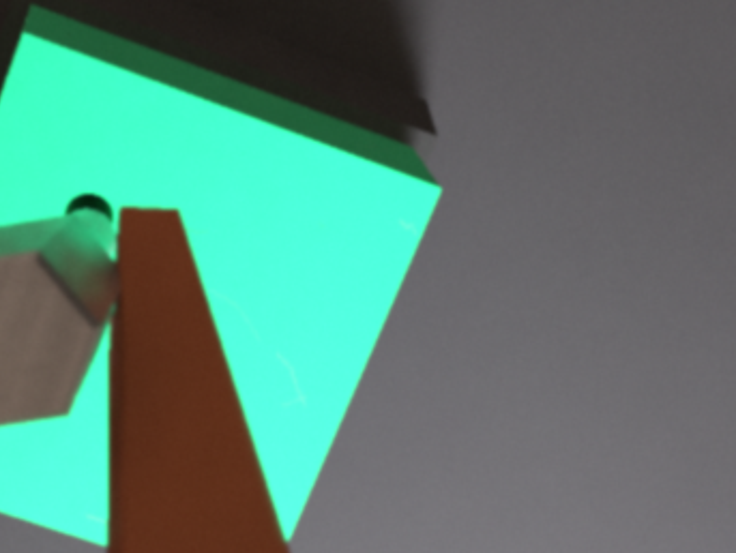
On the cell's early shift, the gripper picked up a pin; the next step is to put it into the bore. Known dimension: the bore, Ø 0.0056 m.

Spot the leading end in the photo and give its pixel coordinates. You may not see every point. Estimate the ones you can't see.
[87, 237]
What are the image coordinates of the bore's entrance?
[88, 217]
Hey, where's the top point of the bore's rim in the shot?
[88, 192]
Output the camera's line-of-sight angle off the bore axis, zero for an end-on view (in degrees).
15 degrees
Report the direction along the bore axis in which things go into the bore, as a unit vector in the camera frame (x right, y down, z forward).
[-0.05, -0.35, 0.93]
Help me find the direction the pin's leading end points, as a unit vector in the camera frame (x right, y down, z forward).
[0.01, -0.19, 0.98]
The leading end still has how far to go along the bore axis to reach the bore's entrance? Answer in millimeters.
Unclear when looking along the axis: probably 27 to 49 mm. A look from the side would help.
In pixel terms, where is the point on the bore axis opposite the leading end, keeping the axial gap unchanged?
[84, 316]
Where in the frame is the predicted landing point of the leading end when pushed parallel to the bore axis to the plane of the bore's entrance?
[91, 150]
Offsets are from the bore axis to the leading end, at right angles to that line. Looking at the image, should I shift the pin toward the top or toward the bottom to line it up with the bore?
Shift it toward the bottom of the image.
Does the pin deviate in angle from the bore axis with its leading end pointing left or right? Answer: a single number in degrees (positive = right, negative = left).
3
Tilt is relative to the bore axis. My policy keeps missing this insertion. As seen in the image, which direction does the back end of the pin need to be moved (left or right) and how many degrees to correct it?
Right, 3 degrees
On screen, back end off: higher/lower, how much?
Higher, 10°
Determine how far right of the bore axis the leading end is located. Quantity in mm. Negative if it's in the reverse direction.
0.5
